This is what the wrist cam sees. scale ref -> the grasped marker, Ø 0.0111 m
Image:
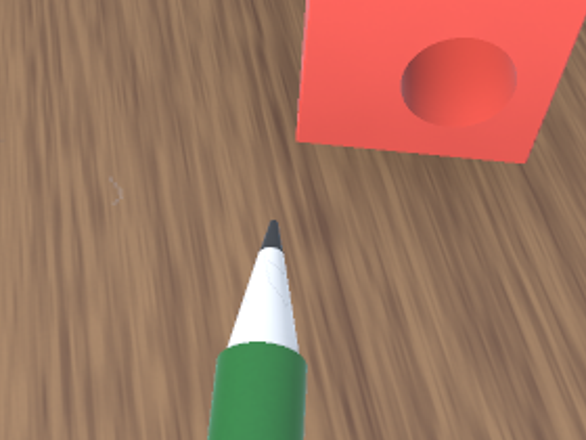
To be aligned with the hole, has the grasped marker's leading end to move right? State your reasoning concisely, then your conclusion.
Leading end at [273, 222], hole at [458, 84]
Gap along the axis ≈ 25.2 mm
Pushed straight in, it lands at [284, 97]
Its miss has a component of 173.7 px left
Scale that way ≈ 6.56 px/mm
Offset = 173.7 / 6.56 = 26.5 mm
Answer: Yes

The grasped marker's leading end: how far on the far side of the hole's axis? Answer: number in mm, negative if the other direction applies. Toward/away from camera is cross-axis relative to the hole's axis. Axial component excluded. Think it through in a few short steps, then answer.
Leading end at [273, 222], hole at [458, 84]
Gap along the axis ≈ 25.2 mm
Pushed straight in, it lands at [284, 97]
Its miss has a component of 11.4 px away from the camera
Scale that way ≈ 5.03 px/mm
Offset = 11.4 / 5.03 = 2.3 mm
Answer: 2.3
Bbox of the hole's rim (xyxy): [400, 37, 516, 127]
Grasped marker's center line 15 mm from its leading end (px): [266, 312]
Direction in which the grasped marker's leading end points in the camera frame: [0.03, -0.81, 0.59]
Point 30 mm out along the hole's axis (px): [471, 239]
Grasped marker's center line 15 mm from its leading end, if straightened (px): [266, 312]
